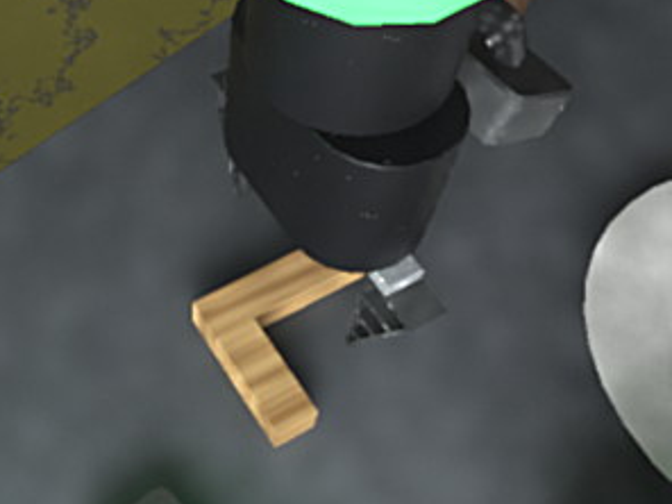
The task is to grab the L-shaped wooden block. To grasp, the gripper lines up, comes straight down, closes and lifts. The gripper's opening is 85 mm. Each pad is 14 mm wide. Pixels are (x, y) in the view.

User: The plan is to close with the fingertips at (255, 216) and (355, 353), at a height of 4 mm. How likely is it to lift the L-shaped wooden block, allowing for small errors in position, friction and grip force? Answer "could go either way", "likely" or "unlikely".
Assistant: likely
